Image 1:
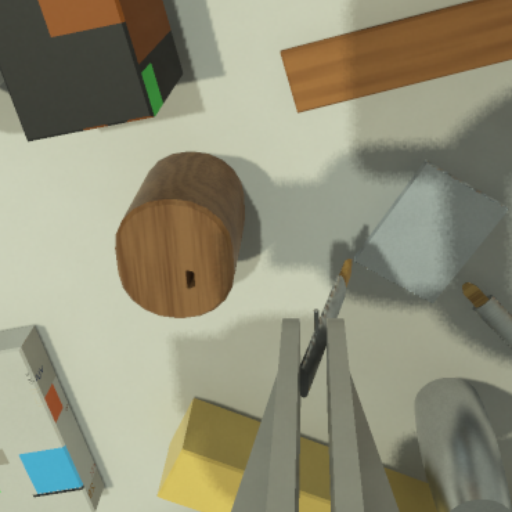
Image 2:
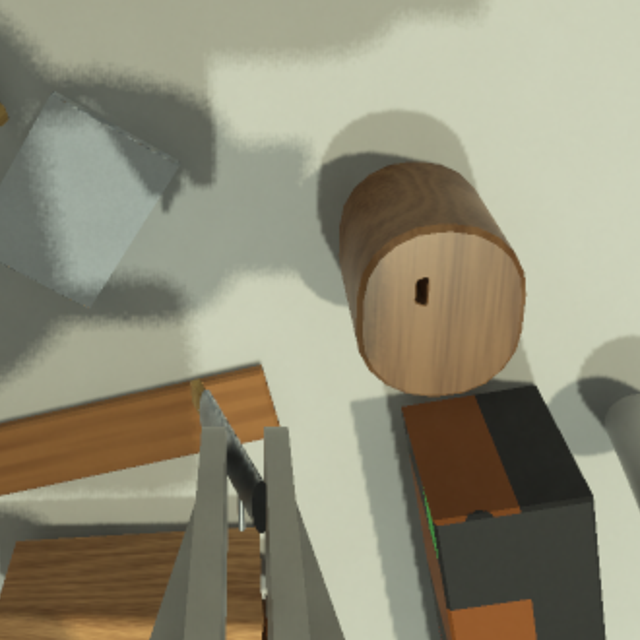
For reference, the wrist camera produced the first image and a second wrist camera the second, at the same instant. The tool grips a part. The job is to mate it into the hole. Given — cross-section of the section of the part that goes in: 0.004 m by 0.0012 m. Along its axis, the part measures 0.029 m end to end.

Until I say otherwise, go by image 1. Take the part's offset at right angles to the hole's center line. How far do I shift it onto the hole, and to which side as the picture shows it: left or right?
31.8 mm to the left

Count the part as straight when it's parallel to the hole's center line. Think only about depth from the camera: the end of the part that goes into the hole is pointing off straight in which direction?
Toward the camera

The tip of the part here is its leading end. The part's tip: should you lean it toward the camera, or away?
away

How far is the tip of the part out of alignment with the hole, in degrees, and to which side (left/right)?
17 degrees, right

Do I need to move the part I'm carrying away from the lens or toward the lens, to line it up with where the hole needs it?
I need to move it away from the lens.

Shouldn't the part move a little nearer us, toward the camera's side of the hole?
No

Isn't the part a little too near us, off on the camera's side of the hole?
Yes
